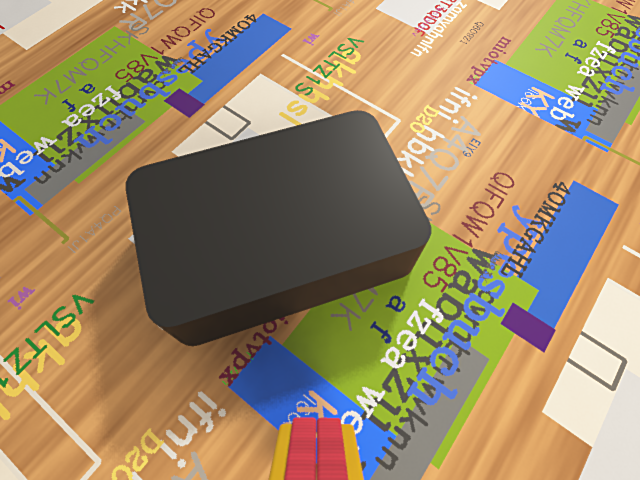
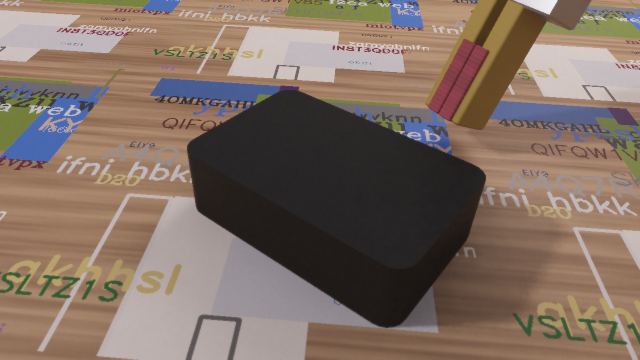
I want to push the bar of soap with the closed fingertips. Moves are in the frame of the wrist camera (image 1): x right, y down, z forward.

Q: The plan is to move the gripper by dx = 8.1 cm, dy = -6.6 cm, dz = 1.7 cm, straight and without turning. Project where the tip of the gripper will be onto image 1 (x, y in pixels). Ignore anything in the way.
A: [573, 222]

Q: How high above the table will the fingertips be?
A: 2.7 cm

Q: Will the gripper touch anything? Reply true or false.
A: false
